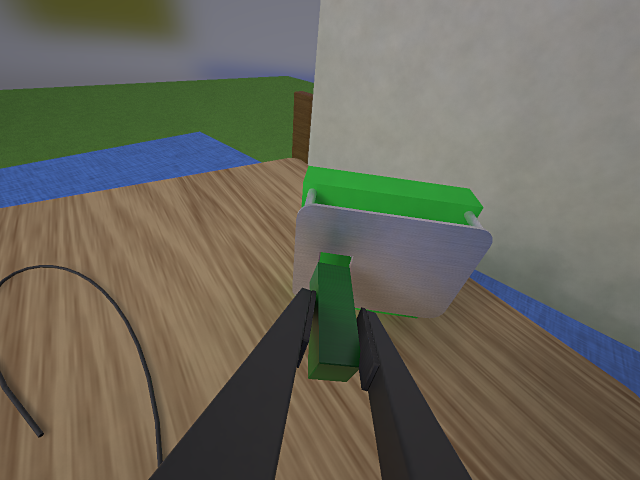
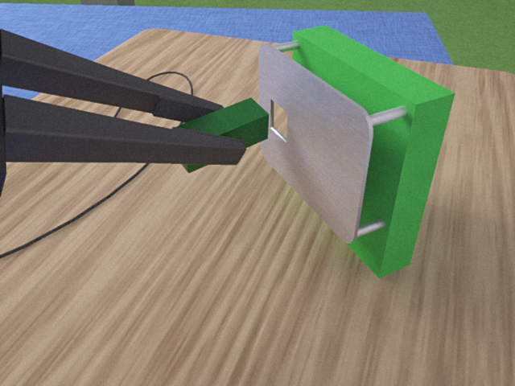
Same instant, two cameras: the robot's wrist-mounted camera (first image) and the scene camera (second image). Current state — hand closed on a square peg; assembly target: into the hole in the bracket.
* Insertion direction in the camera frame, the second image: [0.89, -0.29, 0.35]
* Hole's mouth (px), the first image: x=334, y=266
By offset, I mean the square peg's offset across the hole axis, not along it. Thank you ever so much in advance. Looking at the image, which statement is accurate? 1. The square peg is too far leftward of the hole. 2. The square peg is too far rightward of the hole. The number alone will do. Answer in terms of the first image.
1
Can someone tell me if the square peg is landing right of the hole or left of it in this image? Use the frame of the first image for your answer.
It's landing left of it.
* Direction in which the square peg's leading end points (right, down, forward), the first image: [-0.02, -0.69, 0.72]
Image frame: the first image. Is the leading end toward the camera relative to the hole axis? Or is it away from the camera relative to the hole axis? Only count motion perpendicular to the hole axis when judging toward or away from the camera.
Toward
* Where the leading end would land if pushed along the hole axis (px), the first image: x=330, y=261
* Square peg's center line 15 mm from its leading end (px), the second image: x=237, y=127
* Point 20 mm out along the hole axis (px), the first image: x=332, y=292
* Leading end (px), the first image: x=329, y=274
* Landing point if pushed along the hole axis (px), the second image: x=276, y=113
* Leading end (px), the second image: x=260, y=117
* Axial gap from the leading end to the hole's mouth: 10.5 mm
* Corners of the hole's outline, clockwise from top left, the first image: x=320, y=252, x=351, y=257, x=346, y=278, x=317, y=274
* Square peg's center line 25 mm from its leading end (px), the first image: x=331, y=315
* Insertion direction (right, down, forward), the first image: [0.10, -0.63, 0.77]
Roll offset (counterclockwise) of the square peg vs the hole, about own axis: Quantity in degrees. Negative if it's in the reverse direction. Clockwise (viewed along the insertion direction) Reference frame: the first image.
-10.1
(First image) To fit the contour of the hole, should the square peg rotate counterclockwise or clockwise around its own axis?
Counterclockwise
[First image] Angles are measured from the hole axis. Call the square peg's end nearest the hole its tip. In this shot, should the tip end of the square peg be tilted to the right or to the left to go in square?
It should be tilted to the right.
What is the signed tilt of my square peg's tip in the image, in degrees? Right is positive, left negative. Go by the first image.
-6.6°
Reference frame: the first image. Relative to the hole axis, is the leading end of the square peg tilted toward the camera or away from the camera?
Toward
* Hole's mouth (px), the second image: x=278, y=120
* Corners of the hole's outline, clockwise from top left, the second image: x=271, y=100, x=286, y=113, x=285, y=141, x=271, y=127
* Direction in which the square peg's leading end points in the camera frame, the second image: [0.83, -0.41, 0.39]
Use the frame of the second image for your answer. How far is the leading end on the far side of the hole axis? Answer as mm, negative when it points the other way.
+0.6
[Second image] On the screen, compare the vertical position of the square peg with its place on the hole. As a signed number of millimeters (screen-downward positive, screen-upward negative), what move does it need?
+4.3 mm
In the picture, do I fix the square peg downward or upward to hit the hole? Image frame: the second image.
Fix it downward in the picture.
